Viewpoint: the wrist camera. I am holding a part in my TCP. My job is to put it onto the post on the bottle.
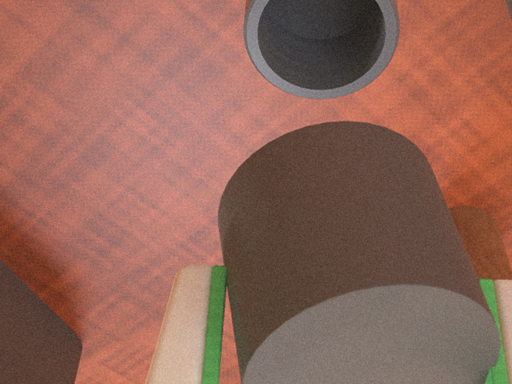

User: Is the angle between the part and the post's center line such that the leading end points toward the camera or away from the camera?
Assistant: toward
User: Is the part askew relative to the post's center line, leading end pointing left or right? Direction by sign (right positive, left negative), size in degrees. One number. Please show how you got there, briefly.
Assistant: Leading end at (327, 209)
30 mm back along its center line: (369, 365)
If it were straight, that would be at (331, 364)
The difference has a component of 38.6 px right
At about 7.75 px/mm, that's 38.6 / 7.75 = 5.0 mm
Its rear end leans asin(5.0 / 30) = 10° that way, so its leading end points left
Answer: -10
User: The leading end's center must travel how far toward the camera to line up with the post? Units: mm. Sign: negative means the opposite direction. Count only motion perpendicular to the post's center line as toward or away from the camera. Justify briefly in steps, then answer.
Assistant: Leading end at (327, 209), post at (321, 35)
Gap along the axis ≈ 44.7 mm
Pushed straight on, it lands at (323, 51)
Its miss has a component of 15.9 px away from the camera
Scale that way ≈ 4.76 px/mm
Offset = 15.9 / 4.76 = 3.3 mm
Answer: +3.3
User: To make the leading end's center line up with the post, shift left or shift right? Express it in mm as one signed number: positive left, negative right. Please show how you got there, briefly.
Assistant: Leading end at (327, 209), post at (321, 35)
Gap along the axis ≈ 44.7 mm
Pushed straight on, it lands at (323, 51)
Its miss has a component of 1.5 px right
Scale that way ≈ 5.37 px/mm
Offset = 1.5 / 5.37 = 0.3 mm
Answer: +0.3
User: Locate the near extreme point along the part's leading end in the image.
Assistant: (325, 121)
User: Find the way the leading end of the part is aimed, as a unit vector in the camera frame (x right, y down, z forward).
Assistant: [-0.15, -0.73, 0.67]
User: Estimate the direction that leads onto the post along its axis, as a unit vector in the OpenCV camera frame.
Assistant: [0.02, -0.72, 0.69]
